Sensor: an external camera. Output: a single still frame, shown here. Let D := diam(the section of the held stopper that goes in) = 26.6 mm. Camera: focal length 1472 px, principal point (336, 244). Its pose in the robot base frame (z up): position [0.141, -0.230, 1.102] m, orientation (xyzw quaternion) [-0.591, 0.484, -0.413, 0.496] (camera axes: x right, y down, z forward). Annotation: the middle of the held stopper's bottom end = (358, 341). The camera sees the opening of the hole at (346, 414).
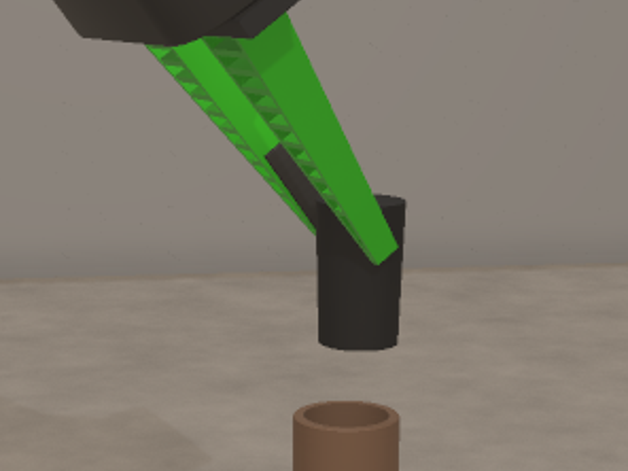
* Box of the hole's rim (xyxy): [303, 403, 389, 427]
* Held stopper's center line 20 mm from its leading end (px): (359, 279)
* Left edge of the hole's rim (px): (303, 414)
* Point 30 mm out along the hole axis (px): (347, 322)
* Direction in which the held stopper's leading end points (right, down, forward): [-0.02, 0.98, 0.18]
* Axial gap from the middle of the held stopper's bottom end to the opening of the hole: 24.4 mm
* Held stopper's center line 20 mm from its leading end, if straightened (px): (358, 279)
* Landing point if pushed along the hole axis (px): (357, 416)
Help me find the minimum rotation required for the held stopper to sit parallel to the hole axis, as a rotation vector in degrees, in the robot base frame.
[-1, 1, 0]
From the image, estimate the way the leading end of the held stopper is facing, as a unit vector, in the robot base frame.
[0.01, 0.01, -1.00]
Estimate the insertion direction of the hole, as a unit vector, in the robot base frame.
[0.00, 0.00, -1.00]
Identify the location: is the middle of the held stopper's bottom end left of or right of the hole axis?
Right
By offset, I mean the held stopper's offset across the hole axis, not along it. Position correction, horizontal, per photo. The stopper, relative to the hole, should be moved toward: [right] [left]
Left
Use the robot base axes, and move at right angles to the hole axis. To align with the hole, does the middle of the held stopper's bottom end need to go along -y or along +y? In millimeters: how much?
3.7 mm +y
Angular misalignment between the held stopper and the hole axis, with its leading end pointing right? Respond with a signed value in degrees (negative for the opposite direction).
0
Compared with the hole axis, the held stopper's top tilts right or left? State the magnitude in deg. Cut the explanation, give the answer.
0°
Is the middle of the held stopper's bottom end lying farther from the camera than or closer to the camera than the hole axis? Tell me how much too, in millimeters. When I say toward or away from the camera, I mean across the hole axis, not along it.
Unclear from this view: somewhere between 6.0 mm closer and 4.0 mm farther. I'd look again from closer, or from another side.
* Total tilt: 1°
